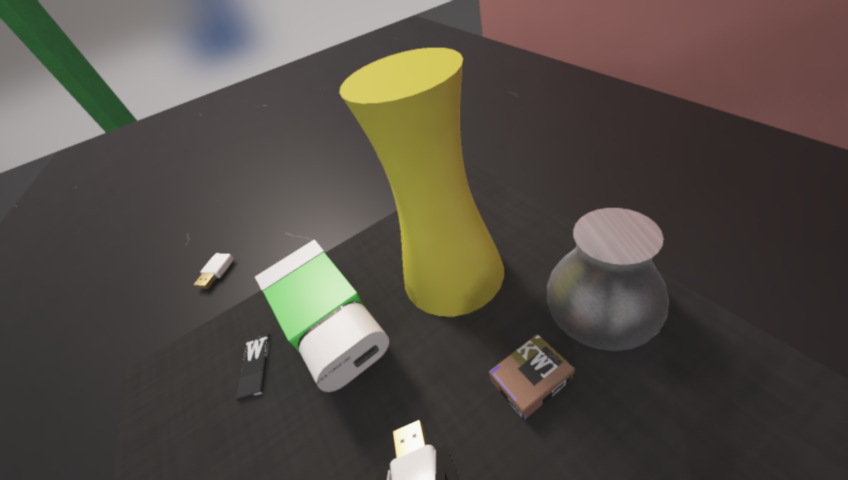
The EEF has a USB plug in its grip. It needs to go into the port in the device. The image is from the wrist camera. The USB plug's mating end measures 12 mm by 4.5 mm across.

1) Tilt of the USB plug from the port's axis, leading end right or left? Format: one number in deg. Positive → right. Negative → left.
21
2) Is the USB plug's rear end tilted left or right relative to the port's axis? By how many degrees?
left, 21°
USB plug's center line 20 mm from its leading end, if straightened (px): [437, 471]
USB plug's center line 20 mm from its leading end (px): [416, 477]
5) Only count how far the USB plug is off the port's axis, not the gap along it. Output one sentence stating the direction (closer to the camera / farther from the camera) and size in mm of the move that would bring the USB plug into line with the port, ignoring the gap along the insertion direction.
Move it 4.3 mm farther from the camera.
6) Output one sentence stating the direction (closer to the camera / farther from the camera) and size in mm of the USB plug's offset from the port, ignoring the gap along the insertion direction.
The USB plug is 4.3 mm closer to the camera.
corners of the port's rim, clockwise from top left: [354, 361], [374, 346], [377, 350], [357, 366]
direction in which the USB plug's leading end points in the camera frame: [-0.20, -0.45, 0.87]
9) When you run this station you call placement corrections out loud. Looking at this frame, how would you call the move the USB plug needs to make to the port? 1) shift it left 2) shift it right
2
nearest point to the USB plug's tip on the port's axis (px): [416, 427]
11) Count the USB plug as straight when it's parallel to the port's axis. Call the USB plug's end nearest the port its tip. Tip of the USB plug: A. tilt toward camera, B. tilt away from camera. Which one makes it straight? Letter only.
A
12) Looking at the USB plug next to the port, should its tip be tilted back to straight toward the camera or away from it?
Its tip should be tilted back toward the camera.
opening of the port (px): [366, 356]
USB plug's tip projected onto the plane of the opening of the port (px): [358, 355]
